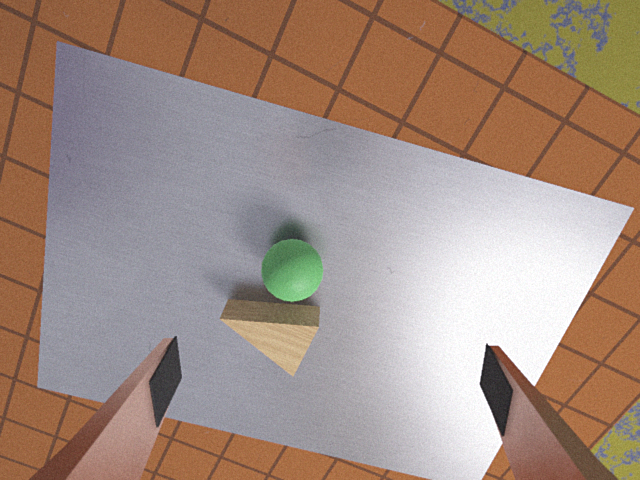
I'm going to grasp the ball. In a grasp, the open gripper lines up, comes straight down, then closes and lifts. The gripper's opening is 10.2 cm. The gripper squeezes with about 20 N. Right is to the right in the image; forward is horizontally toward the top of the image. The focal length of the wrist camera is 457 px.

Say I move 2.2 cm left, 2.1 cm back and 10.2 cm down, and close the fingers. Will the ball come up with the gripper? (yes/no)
no
